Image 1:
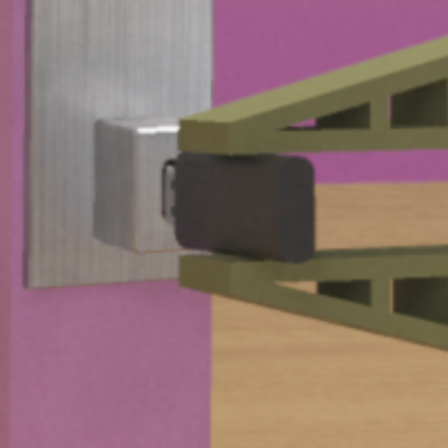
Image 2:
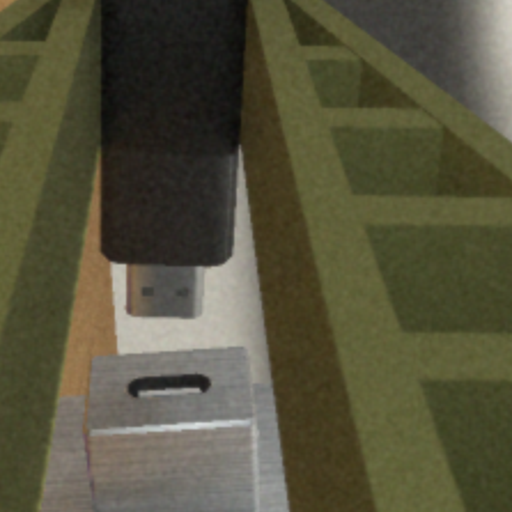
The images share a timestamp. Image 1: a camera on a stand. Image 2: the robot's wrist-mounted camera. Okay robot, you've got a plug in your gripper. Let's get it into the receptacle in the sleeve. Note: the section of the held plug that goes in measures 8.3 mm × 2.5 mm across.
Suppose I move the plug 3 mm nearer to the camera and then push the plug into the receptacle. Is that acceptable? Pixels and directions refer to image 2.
No. Swing the plug's tail end 6° to the left and 5° nearer to the camera, pivoting on its leading end. Then make that move, and guide it straight in.
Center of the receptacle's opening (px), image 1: [171, 189]
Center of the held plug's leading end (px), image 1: [173, 197]
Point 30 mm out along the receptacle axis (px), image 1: [263, 217]
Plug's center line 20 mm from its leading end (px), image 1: [221, 202]
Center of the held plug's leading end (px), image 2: [164, 312]
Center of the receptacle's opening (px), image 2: [168, 386]
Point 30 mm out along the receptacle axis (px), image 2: [148, 135]
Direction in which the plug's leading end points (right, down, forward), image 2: [-0.04, 0.95, 0.31]
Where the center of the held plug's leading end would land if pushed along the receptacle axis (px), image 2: [168, 366]
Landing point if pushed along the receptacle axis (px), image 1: [152, 191]
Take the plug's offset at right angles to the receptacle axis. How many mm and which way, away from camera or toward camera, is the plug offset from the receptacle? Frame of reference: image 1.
3 mm toward the camera.
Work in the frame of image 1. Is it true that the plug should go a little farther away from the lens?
Yes
